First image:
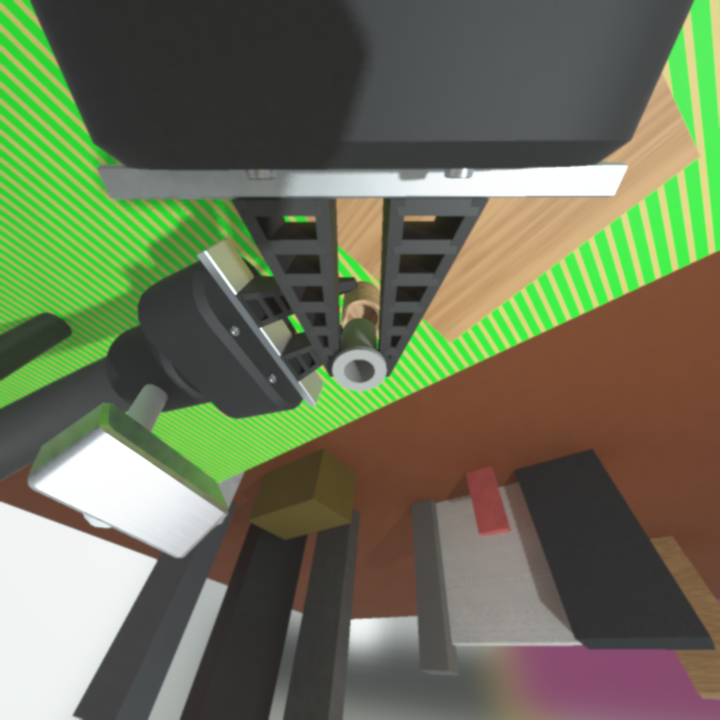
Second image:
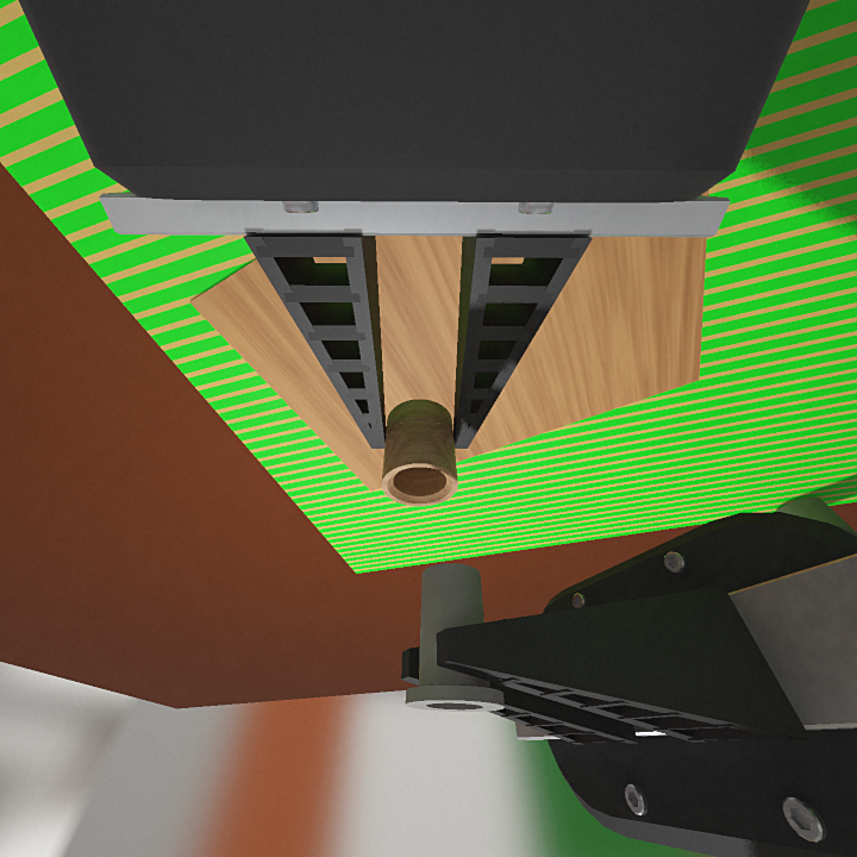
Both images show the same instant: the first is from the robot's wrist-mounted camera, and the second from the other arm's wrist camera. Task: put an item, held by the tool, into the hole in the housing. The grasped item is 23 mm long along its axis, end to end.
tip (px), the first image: (359, 332)
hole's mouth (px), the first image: (362, 320)
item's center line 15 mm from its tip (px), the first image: (359, 356)
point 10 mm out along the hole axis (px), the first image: (363, 331)
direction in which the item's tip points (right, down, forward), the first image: [0.01, -0.63, 0.78]
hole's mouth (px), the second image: (419, 486)
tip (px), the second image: (451, 575)
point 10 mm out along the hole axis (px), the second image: (420, 520)
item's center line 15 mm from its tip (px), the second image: (453, 652)
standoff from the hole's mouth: 2.3 cm
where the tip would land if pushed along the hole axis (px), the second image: (445, 489)
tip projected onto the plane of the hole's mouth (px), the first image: (359, 306)
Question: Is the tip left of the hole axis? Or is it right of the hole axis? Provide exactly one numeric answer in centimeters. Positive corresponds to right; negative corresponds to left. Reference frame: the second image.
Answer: 0.7
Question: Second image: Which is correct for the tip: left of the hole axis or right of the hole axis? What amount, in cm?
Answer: 0.7 cm right
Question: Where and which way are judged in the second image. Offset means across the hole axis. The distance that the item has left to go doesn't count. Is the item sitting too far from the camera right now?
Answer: Yes
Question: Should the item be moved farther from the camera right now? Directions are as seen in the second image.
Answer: No
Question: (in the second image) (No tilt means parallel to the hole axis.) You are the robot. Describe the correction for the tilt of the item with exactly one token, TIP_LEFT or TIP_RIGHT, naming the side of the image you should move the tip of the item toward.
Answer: TIP_LEFT
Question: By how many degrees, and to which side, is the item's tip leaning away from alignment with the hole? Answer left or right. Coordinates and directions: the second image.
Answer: 2 degrees, right
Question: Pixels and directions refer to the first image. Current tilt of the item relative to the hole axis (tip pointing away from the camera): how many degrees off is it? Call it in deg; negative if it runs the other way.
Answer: -2
